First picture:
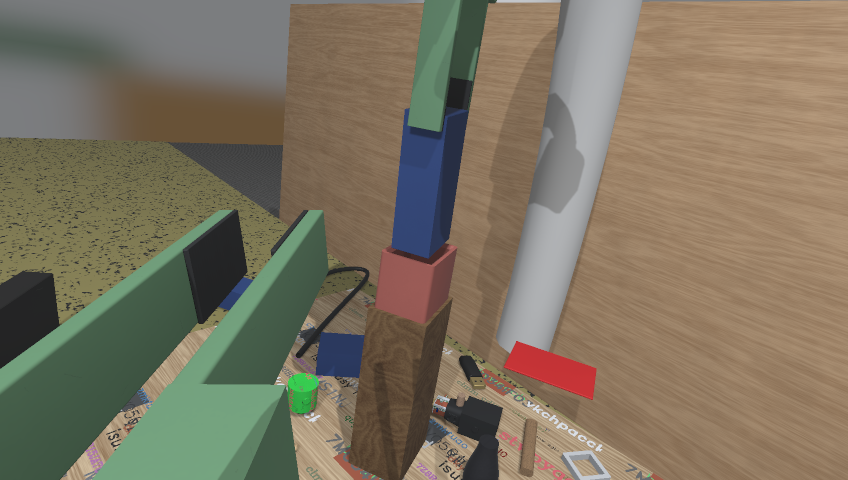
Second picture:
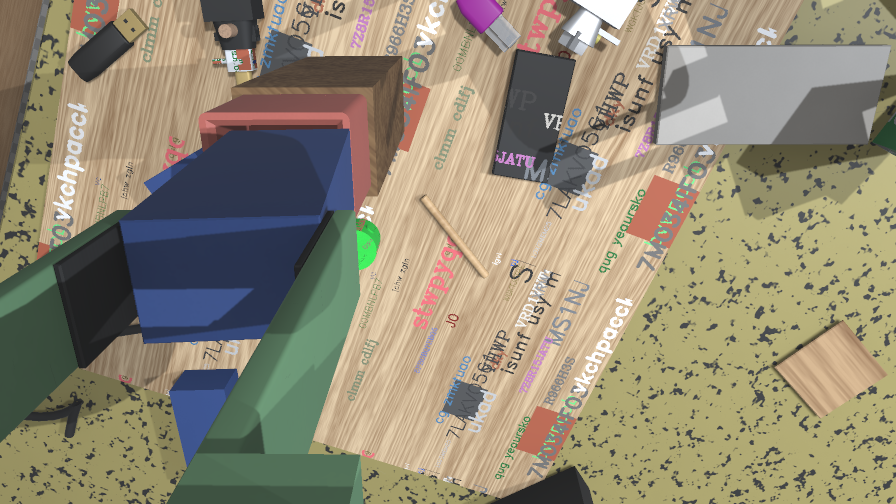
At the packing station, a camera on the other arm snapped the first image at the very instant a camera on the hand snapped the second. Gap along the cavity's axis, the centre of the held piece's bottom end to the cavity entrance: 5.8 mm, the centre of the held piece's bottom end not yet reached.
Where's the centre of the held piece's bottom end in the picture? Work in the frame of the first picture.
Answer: (421, 243)
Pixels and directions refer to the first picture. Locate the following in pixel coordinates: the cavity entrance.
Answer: (421, 248)
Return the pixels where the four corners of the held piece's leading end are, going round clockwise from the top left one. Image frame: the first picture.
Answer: (391, 247), (414, 229), (449, 239), (428, 259)
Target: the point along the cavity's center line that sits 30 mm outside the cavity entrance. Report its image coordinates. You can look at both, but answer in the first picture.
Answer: (428, 203)
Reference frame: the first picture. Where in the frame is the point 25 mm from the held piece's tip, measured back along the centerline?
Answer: (426, 205)
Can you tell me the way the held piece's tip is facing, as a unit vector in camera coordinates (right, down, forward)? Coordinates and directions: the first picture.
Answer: [-0.12, 0.91, 0.41]
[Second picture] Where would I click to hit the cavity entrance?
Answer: (279, 170)
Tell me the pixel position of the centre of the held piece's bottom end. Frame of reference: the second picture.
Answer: (294, 170)
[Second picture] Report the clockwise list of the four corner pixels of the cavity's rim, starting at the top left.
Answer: (212, 126), (336, 126), (342, 212), (224, 212)
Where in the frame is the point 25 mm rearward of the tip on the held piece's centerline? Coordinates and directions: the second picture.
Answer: (280, 194)
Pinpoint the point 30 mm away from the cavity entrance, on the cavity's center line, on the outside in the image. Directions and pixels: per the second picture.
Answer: (249, 199)
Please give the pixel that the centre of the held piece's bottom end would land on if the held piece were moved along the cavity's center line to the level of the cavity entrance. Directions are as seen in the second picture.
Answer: (298, 165)
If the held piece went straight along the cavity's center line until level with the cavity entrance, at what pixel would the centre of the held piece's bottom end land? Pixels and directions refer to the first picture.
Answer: (419, 252)
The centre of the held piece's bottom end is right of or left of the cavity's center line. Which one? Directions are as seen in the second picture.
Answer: right
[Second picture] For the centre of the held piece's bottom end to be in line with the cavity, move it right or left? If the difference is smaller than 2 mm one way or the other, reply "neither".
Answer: left
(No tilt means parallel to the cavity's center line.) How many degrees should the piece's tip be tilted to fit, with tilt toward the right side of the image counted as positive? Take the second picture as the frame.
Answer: 5°
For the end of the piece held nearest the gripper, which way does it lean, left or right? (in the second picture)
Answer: right
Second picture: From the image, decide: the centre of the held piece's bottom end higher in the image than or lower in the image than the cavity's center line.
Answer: higher
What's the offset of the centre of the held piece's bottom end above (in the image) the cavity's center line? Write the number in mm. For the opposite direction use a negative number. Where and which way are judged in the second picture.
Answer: 2
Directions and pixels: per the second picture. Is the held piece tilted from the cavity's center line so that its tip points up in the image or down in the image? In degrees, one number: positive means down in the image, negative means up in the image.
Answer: 0
